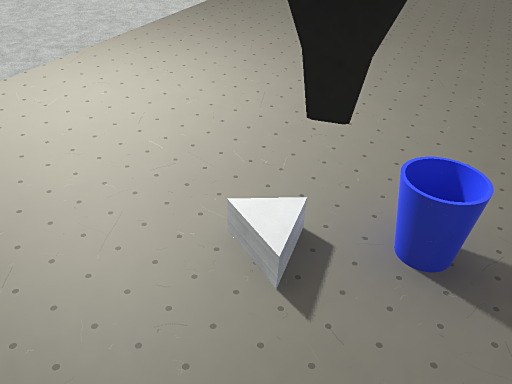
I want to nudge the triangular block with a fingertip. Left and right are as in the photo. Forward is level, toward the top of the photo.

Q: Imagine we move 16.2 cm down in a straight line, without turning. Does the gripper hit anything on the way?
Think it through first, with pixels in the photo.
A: Path of the gripper's tip: (329, 117) to (294, 361)
Height above the table: 19.0 cm to 2.8 cm
Nothing is in the way.
Answer: No.
